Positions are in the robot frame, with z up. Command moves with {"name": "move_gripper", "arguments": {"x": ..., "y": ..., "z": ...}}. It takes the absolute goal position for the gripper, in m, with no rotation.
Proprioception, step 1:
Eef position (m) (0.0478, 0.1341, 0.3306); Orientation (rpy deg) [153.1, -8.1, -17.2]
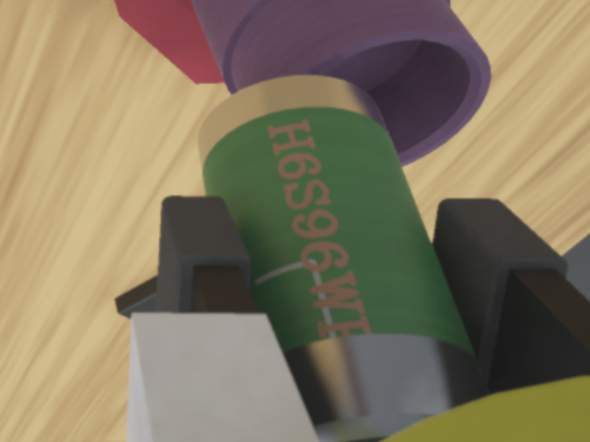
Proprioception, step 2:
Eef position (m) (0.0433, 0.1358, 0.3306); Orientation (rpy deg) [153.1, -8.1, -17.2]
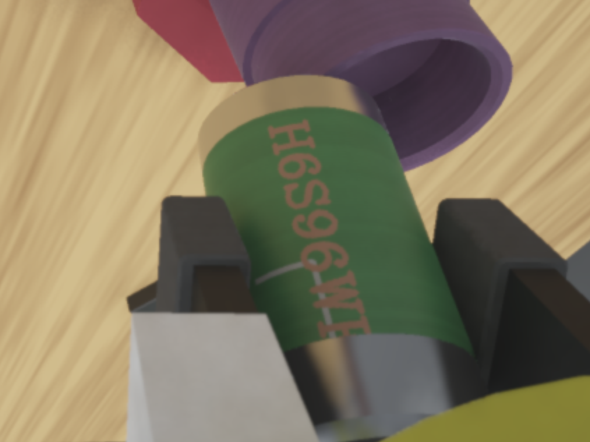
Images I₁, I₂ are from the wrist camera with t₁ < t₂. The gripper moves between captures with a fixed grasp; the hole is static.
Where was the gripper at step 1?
(0.0478, 0.1341, 0.3306)
